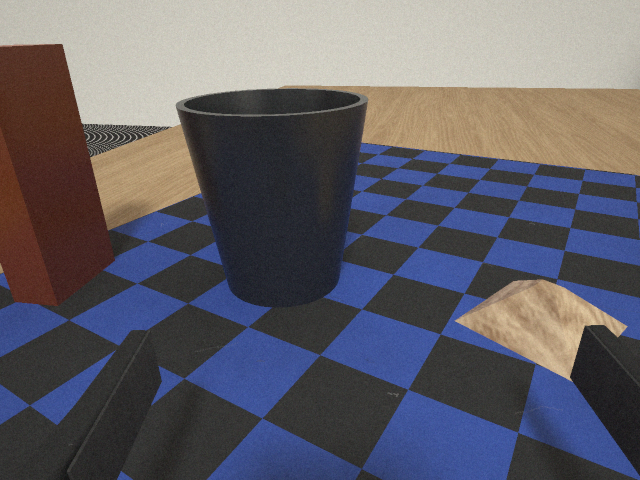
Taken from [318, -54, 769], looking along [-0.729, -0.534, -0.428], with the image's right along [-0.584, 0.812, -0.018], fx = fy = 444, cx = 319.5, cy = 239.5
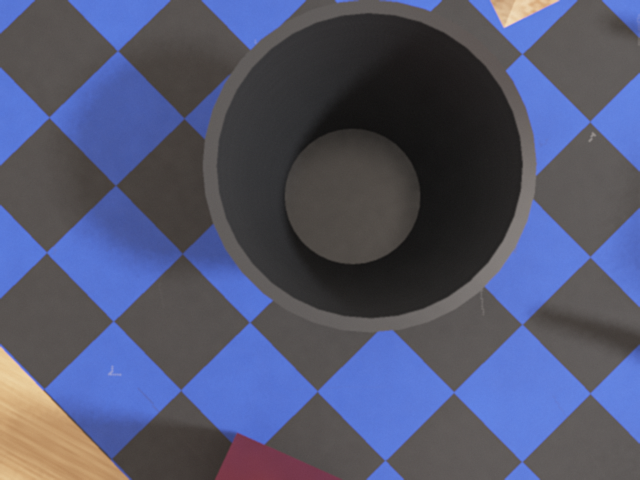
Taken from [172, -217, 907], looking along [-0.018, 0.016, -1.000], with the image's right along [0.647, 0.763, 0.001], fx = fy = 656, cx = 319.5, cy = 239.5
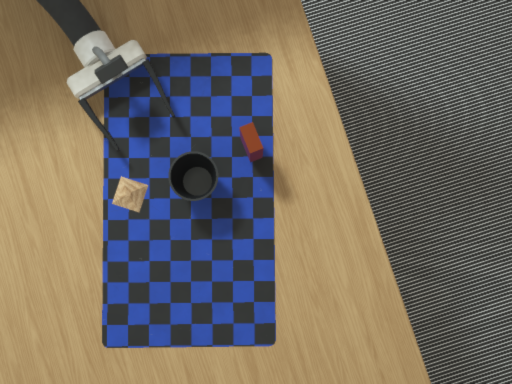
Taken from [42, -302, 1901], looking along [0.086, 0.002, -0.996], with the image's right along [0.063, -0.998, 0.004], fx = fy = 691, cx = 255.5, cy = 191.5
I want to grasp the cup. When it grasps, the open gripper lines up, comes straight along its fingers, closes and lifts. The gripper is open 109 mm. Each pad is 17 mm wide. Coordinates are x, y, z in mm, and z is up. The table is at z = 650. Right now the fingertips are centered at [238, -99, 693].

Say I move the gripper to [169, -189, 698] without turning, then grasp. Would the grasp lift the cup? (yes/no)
yes
